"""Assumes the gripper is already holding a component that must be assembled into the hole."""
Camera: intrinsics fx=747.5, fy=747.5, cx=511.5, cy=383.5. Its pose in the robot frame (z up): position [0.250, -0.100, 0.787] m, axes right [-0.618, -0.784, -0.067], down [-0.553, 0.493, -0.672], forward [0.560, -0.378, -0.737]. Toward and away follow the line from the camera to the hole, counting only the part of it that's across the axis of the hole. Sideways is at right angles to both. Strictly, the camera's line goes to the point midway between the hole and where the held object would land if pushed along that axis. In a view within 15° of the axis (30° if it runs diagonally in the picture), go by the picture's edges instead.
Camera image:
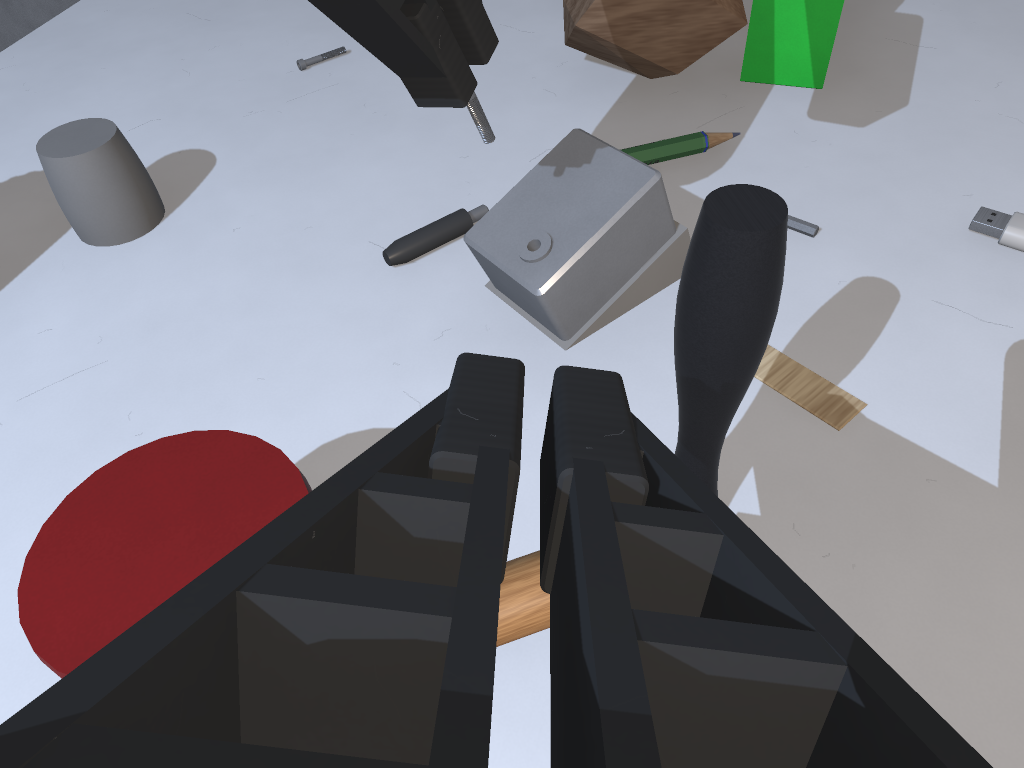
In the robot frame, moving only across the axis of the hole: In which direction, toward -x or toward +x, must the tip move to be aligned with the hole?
-x
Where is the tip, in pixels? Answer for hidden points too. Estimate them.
(489, 139)
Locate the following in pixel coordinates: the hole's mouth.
(534, 245)
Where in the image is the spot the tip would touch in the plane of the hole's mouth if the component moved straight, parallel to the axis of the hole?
(534, 225)
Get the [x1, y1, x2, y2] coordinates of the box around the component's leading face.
[483, 135, 495, 144]
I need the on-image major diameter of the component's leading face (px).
13 px
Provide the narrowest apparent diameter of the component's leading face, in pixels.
8 px
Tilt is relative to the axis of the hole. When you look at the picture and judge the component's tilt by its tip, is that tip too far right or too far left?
The tip is too far left.
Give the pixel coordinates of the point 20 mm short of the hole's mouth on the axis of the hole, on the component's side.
(514, 208)
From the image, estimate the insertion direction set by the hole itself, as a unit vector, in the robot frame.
[0.00, -0.37, -0.93]
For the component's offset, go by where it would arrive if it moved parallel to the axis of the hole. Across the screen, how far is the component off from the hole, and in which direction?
3.4 mm to the right
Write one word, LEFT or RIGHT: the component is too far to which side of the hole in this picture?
RIGHT
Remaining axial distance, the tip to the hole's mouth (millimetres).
42.7 mm
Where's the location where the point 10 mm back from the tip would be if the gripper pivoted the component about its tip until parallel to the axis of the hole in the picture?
(477, 115)
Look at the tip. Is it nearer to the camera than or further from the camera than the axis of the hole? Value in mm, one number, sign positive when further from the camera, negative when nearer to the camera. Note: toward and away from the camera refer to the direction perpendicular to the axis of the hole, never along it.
8.1
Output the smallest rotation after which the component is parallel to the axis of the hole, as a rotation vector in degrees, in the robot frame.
[-3, -1, 1]
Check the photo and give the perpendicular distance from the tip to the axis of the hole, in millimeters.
8.8 mm
